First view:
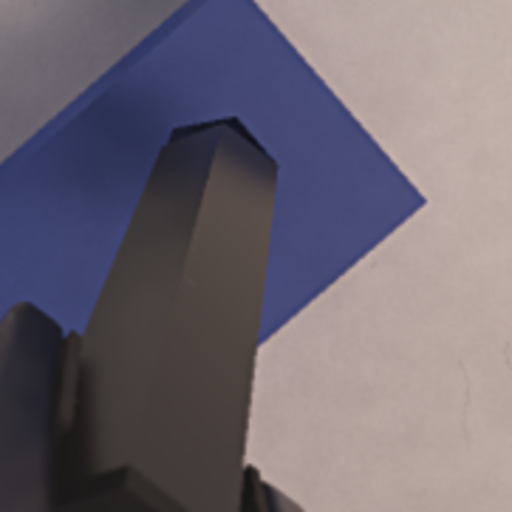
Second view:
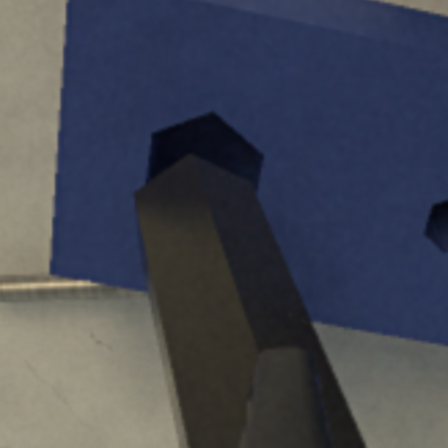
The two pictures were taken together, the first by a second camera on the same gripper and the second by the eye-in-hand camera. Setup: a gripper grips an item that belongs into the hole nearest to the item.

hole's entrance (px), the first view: (215, 177)
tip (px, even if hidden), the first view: (216, 185)
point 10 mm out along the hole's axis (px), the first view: (219, 191)
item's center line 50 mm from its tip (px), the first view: (175, 347)
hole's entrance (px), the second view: (203, 175)
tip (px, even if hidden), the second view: (193, 216)
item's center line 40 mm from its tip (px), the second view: (238, 361)
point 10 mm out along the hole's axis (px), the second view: (199, 200)
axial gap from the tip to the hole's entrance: 12.7 mm
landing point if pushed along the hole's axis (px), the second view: (198, 184)
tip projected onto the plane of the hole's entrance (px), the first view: (210, 167)
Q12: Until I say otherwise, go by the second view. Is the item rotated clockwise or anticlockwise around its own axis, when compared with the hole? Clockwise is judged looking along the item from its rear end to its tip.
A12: anticlockwise
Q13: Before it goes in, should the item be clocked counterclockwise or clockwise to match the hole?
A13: clockwise
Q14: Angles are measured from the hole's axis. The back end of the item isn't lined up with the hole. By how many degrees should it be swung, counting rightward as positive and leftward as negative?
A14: -11°
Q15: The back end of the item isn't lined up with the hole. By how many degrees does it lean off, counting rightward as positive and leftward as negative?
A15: +11°
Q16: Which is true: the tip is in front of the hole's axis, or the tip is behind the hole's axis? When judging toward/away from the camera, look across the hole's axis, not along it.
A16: behind
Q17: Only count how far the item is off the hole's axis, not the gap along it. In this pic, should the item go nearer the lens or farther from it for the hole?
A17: Nearer
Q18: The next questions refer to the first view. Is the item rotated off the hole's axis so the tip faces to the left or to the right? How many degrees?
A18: right, 9°
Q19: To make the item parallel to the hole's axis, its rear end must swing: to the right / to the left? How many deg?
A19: right, 9°
